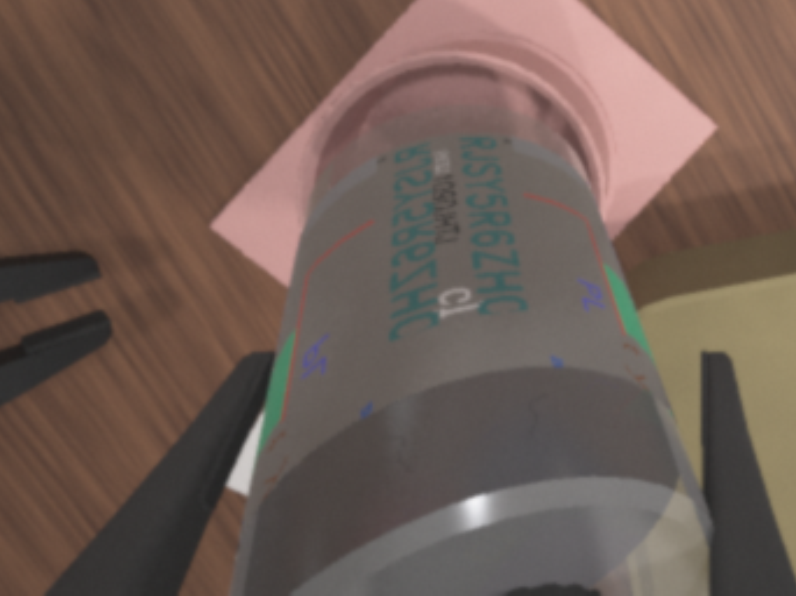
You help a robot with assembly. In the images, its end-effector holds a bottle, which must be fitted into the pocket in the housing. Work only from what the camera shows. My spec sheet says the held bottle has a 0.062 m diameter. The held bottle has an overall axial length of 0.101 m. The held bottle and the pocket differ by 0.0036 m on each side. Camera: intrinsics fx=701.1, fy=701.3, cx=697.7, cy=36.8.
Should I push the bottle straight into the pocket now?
No. Swing the bottle's tail end 16° left and 20° toward the top of the picture, pivoting on its leading end. Shift the bottle 4.0 mm left. Then push it straight in.
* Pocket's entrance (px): (453, 201)
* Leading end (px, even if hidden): (455, 216)
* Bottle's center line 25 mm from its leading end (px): (462, 294)
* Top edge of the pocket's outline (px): (449, 64)
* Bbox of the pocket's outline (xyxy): [309, 65, 592, 332]
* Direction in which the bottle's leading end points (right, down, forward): [-0.35, -0.42, 0.84]
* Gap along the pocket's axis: 13.8 mm
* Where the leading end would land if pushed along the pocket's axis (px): (469, 197)
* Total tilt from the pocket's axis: 26°
